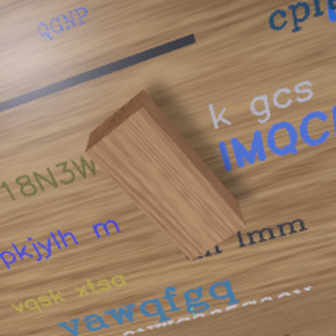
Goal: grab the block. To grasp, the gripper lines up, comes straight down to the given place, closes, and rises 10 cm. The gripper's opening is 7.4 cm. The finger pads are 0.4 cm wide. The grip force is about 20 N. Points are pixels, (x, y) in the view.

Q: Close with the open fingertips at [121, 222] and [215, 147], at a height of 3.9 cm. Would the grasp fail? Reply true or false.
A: true
